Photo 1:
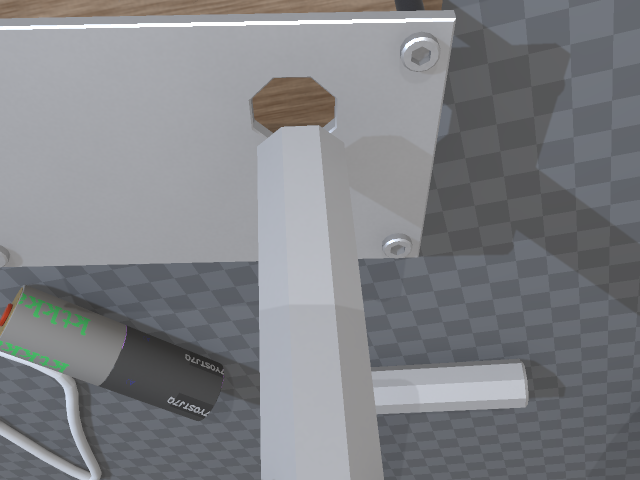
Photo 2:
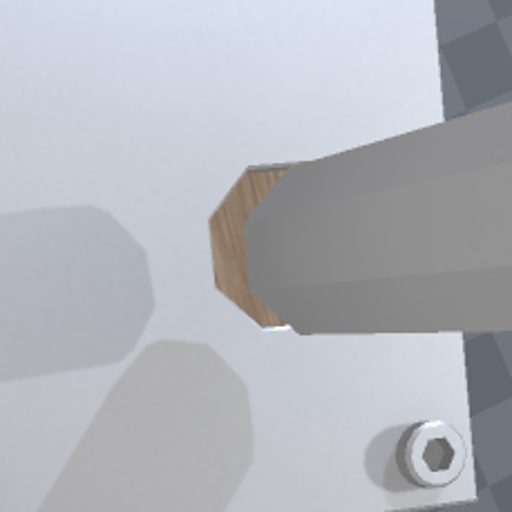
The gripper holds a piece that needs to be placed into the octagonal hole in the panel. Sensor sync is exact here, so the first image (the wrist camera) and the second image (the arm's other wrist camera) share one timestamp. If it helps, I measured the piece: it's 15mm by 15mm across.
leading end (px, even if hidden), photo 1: (300, 152)
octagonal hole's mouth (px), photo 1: (293, 114)
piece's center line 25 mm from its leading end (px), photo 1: (308, 271)
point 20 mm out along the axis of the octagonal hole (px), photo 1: (293, 189)
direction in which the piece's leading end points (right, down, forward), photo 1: [-0.07, -0.81, 0.58]
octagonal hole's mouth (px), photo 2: (286, 246)
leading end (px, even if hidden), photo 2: (322, 249)
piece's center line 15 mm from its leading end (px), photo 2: (403, 236)
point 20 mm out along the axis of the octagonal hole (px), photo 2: (411, 217)
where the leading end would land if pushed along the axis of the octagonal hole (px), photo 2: (272, 260)
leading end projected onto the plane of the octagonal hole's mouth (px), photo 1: (300, 121)

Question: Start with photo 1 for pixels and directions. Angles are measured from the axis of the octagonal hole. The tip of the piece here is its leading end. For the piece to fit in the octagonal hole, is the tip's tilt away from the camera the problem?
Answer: No

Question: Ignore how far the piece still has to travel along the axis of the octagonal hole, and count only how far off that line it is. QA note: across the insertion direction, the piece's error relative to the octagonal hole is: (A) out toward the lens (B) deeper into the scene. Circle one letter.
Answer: B

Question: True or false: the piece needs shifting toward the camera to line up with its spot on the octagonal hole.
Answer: True

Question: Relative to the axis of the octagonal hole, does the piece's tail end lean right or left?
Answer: right

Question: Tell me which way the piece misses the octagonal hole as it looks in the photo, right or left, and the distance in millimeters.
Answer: Right, 1 millimeter

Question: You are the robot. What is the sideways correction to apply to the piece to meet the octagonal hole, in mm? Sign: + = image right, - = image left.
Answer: -1 mm
